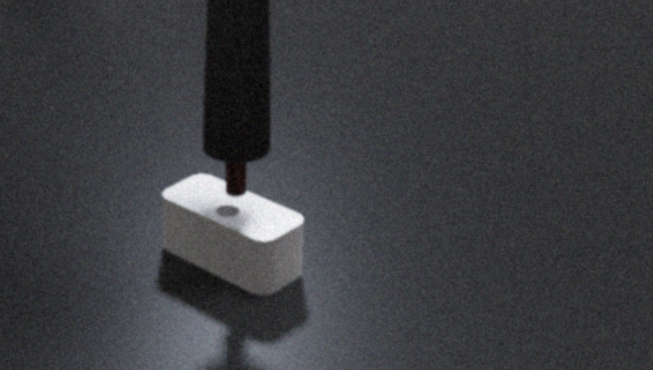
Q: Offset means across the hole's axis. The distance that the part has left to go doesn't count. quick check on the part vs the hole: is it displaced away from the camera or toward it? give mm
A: toward the camera, 4.3 mm
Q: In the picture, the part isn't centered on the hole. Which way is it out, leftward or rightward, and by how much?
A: Rightward, 3.7 mm
